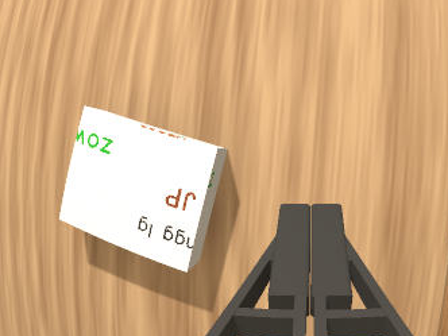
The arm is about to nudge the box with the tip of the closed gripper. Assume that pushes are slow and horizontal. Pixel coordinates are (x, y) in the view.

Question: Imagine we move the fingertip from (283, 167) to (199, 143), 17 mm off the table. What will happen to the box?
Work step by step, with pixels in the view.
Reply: In the view, it goes mostly left.
The center of mass is at (139, 186). Projected to the push's height, it's at (134, 186).
The push's line passes above the center of mass.
Pushing left, above the center of mass, turns it counterclockwise.
Answer: It slides, and turns counterclockwise by about 15° (seen from above).
